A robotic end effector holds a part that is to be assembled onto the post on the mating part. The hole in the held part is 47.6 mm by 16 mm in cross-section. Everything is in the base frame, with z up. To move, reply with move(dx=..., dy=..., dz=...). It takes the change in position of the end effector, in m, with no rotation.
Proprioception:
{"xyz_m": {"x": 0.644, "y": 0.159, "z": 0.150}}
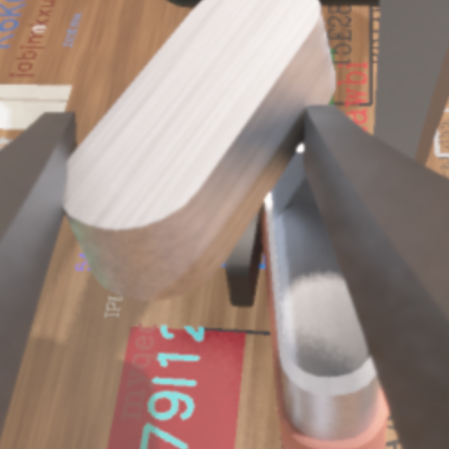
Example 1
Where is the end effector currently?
{"x": 0.644, "y": 0.159, "z": 0.150}
